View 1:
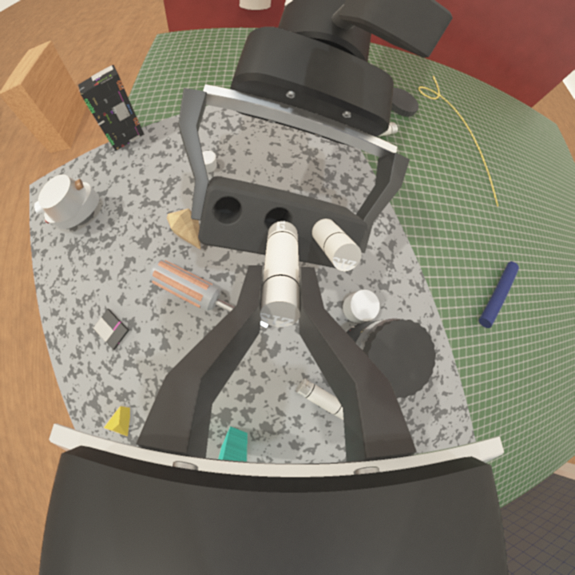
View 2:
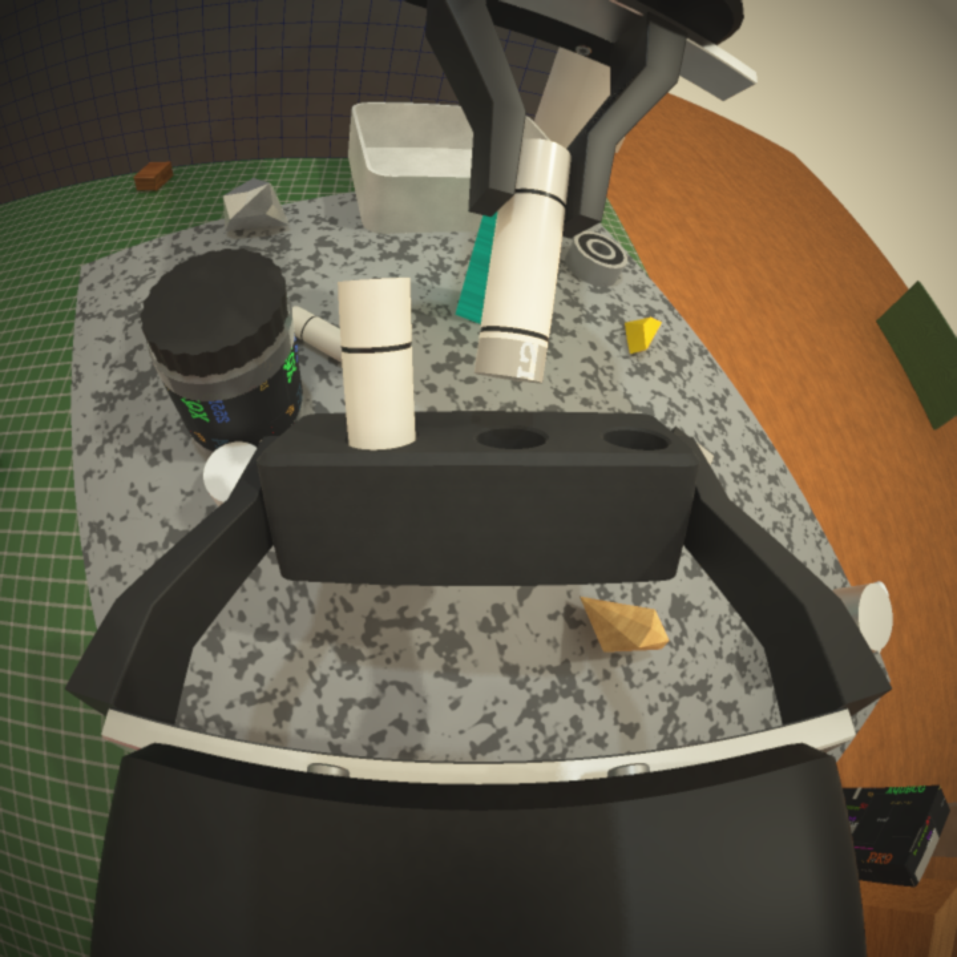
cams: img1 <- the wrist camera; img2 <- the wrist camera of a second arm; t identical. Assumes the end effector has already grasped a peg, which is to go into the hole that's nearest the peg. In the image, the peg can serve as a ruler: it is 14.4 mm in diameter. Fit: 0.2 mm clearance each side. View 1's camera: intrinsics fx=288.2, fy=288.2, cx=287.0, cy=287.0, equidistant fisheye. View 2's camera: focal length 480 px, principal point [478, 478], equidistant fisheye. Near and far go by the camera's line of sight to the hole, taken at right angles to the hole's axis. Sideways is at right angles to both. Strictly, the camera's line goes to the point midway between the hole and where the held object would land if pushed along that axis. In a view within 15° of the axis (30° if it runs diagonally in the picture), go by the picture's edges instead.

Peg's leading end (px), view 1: [282, 233]
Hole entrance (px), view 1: [278, 221]
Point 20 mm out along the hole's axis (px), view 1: [286, 234]
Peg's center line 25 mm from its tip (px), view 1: [281, 265]
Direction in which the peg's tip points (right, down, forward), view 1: [0.01, -0.69, 0.72]
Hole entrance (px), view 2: [511, 436]
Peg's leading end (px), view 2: [508, 377]
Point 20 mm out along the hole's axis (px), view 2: [513, 341]
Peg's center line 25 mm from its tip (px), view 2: [524, 264]
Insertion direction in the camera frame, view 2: [0.00, 0.92, 0.40]
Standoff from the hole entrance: 12 mm
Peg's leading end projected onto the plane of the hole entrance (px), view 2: [507, 432]
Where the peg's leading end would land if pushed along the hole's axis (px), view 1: [278, 225]
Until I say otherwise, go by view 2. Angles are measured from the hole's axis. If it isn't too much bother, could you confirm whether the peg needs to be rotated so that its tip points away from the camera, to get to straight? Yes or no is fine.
Yes
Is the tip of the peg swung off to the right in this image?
No.
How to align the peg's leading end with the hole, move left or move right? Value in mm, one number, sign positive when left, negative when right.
-1
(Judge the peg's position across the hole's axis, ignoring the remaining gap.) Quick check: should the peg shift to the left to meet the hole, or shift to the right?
It should shift to the right.
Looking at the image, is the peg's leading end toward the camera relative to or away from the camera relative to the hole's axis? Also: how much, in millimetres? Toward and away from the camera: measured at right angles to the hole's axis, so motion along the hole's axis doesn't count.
Away, 3 mm
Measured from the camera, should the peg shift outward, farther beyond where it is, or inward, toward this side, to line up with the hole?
Inward
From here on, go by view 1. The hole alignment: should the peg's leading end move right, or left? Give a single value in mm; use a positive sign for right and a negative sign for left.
+1
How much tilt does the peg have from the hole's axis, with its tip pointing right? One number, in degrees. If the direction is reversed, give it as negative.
+16
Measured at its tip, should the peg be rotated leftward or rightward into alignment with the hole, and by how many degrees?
Leftward, 16°
